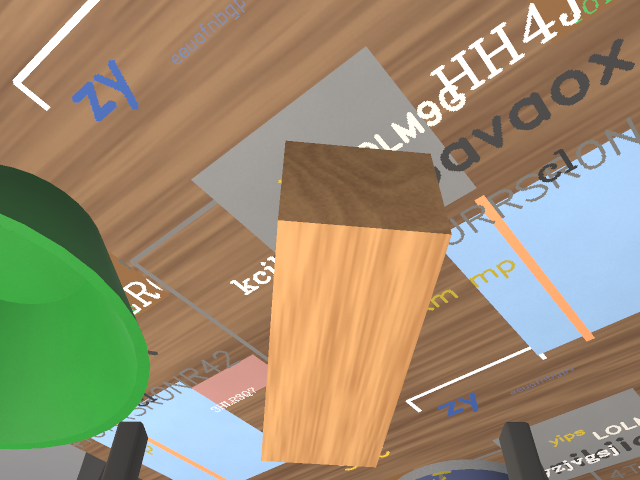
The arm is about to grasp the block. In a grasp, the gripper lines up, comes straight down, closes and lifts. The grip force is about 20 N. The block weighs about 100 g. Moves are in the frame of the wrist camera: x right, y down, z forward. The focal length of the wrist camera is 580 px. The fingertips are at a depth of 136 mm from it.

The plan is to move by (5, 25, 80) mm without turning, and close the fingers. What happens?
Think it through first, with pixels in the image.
Open fingertips: (225, 425) and (448, 426)
Their height above the table: 24 mm
Way in: clear.
The fingers overlap it by 12 mm from their tips.
Width at the pads: 41 mm
Once gripped, the pads press on it head-on.
Weight: about 100 g
Center of mass: (336, 324), 50 mm horizontally from the middle of where it's gripped
The pads can hold that.
Answer: It's held firmly, and lifts cleanly.

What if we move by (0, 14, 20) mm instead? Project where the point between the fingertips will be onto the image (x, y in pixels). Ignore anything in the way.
(322, 456)

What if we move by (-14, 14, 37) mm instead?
(276, 437)
